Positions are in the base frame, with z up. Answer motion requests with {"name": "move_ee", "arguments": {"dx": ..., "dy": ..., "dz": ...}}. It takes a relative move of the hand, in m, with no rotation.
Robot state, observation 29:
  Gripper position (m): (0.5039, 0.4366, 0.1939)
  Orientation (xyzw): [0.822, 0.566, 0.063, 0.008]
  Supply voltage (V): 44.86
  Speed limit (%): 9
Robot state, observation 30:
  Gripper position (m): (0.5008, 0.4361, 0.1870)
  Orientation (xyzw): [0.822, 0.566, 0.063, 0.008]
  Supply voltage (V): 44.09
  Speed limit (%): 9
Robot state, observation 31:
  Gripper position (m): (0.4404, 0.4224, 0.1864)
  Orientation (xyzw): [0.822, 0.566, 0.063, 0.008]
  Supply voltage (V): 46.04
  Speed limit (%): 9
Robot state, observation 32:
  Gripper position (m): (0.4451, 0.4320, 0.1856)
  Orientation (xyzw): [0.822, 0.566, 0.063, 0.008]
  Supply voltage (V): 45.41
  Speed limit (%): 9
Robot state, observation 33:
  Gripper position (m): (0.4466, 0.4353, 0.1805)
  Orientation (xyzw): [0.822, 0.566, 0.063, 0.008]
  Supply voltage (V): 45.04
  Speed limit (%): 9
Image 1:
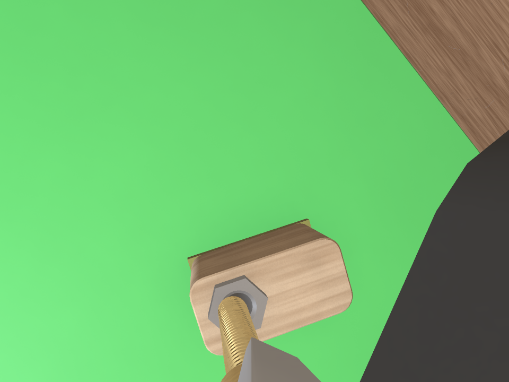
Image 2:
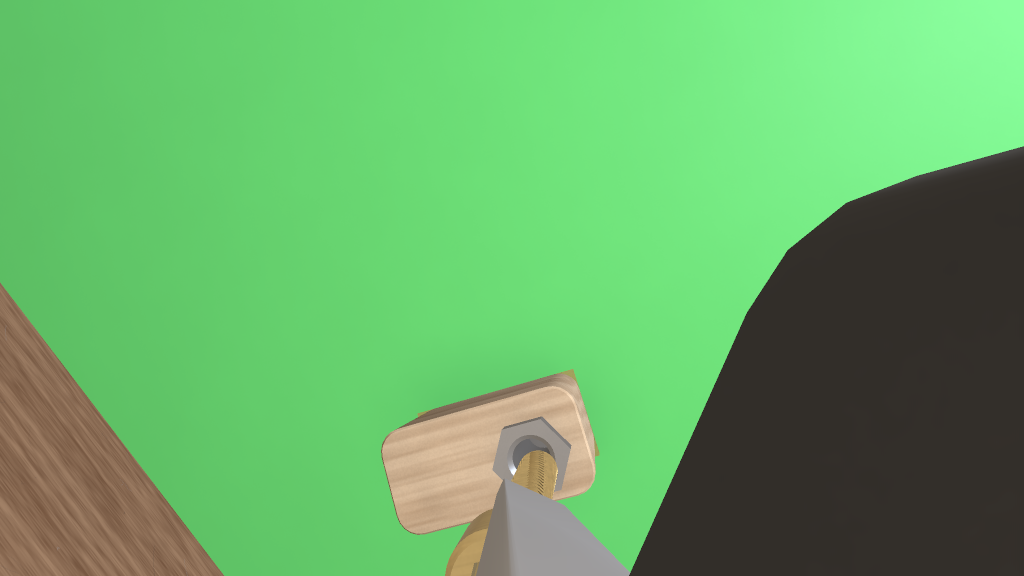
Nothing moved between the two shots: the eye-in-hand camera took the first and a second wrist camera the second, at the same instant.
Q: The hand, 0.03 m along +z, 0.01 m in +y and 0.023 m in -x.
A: {"name": "move_ee", "arguments": {"dx": -0.0230, "dy": 0.0100, "dz": 0.0300}}
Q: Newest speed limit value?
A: 9%
